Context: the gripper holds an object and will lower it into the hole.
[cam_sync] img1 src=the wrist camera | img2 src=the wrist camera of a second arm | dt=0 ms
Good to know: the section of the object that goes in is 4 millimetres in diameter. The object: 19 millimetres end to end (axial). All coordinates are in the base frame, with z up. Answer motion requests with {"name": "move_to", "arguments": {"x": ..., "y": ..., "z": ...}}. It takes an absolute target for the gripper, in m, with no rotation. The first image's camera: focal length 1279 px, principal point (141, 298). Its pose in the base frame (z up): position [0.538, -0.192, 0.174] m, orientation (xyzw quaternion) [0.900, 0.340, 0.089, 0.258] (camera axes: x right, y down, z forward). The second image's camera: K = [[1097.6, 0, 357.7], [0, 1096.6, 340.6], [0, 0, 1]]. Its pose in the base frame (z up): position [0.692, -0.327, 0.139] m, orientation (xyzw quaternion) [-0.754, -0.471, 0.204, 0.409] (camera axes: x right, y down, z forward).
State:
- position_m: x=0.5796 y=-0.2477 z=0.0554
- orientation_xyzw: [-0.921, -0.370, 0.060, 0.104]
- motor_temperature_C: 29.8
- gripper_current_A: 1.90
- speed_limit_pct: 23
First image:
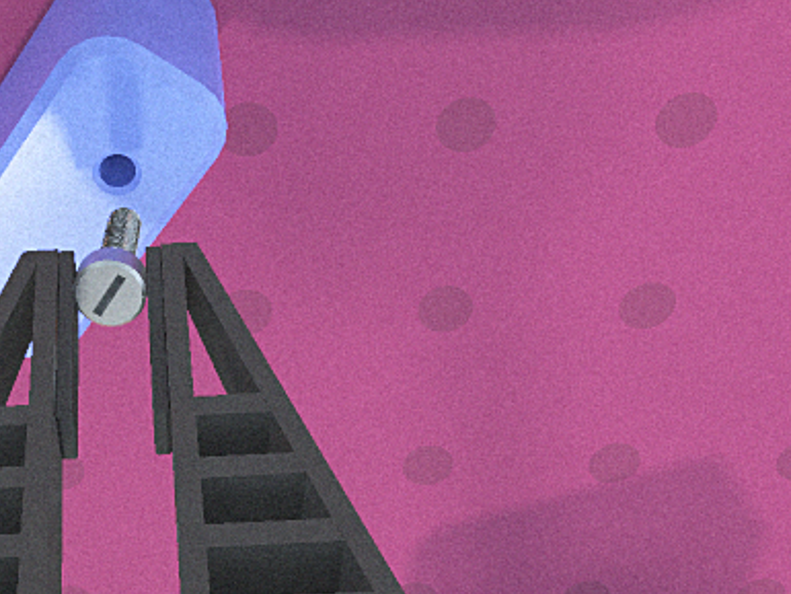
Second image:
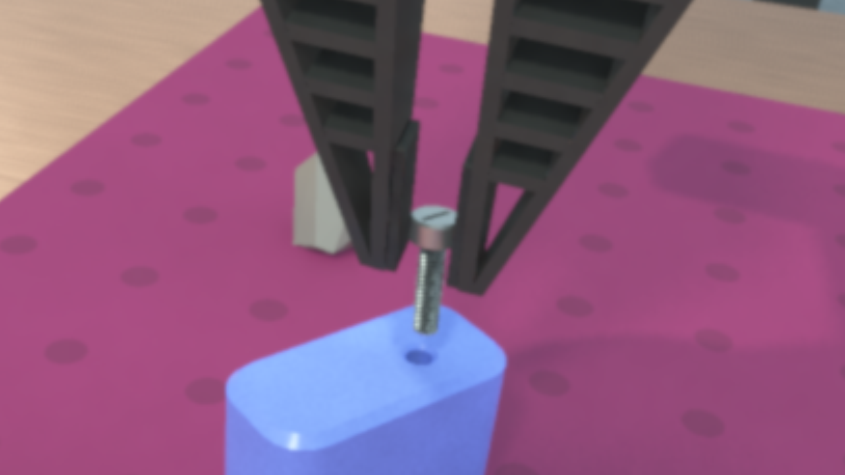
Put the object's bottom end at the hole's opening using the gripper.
{"name": "move_to", "arguments": {"x": 0.5769, "y": -0.2462, "z": 0.0486}}
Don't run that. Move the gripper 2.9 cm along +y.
{"name": "move_to", "arguments": {"x": 0.5796, "y": -0.2187, "z": 0.0554}}
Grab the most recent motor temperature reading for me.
29.8 C
